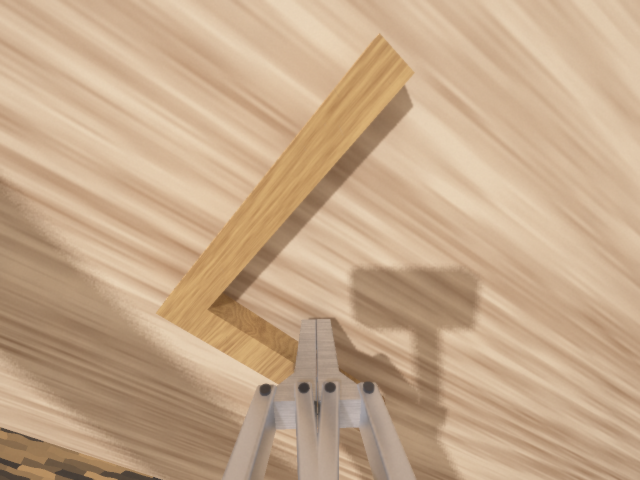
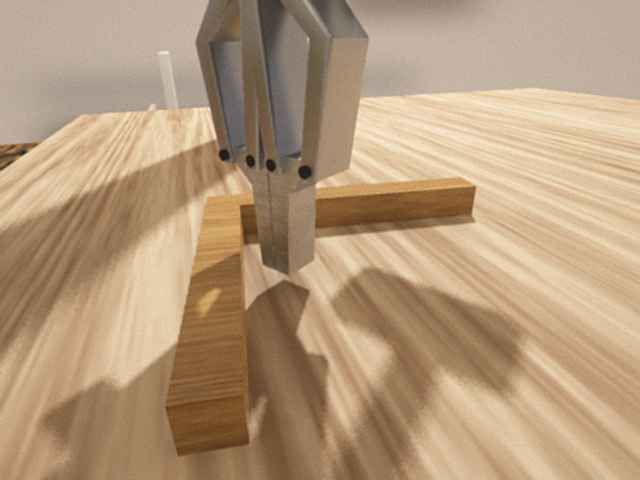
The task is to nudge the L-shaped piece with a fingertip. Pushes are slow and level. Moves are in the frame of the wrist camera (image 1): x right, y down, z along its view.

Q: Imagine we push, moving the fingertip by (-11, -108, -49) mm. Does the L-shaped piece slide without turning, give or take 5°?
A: No.
